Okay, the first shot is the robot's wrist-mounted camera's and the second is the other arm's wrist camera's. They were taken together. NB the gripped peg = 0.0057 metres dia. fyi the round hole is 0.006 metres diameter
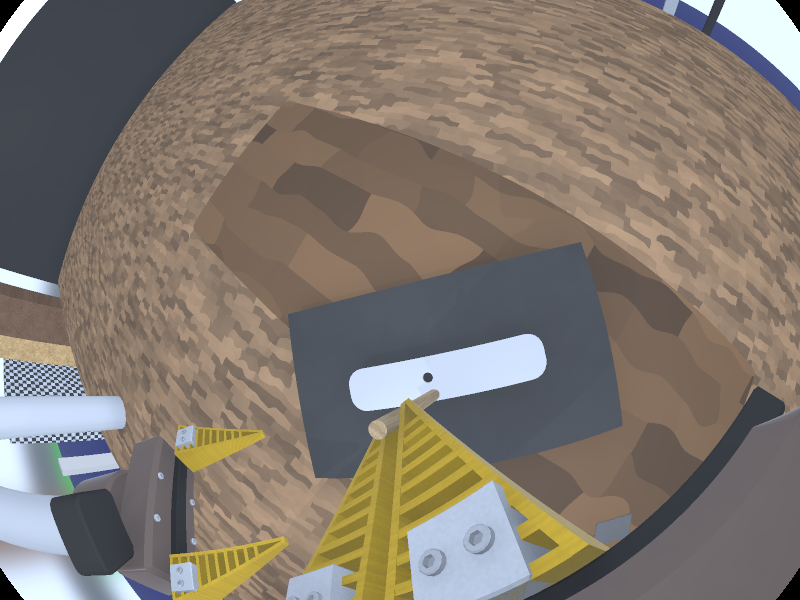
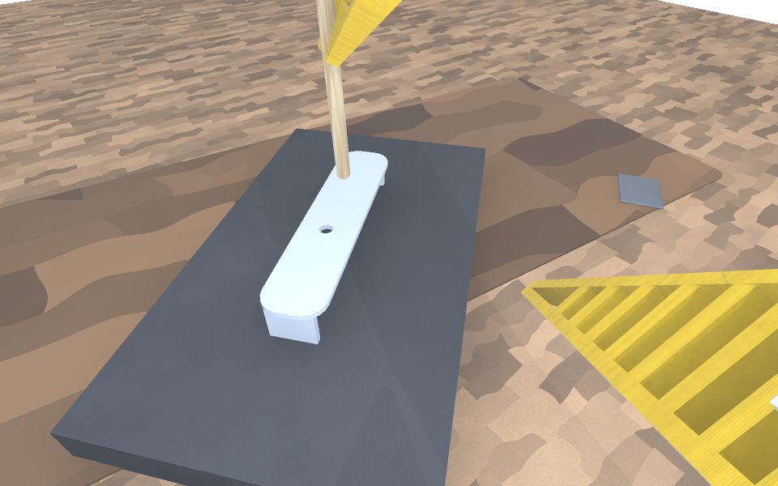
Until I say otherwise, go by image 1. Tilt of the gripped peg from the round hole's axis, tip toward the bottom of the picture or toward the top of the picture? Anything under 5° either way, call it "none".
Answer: none

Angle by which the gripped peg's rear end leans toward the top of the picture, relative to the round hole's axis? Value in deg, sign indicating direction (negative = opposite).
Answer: -1

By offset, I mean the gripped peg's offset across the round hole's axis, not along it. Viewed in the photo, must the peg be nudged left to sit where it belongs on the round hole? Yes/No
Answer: Yes
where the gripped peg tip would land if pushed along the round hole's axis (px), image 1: [440, 388]
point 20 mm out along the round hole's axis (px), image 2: [321, 191]
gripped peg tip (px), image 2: [344, 178]
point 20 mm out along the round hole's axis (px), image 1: [421, 380]
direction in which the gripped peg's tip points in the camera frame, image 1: [0.33, 0.15, 0.93]
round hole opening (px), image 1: [427, 377]
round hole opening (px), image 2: [326, 229]
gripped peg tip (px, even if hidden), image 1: [435, 394]
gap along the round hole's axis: 23.9 mm
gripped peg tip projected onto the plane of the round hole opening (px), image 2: [347, 223]
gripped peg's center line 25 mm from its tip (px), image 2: [338, 125]

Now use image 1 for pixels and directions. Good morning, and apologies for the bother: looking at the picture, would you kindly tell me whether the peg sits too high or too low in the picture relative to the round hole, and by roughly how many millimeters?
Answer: Too low, by 6.7 mm

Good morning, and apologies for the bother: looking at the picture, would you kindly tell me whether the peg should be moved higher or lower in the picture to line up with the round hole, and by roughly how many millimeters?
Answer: Higher, by 6.7 mm

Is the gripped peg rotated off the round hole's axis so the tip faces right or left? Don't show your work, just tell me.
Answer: right

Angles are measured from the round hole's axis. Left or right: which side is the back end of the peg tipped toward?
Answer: Left
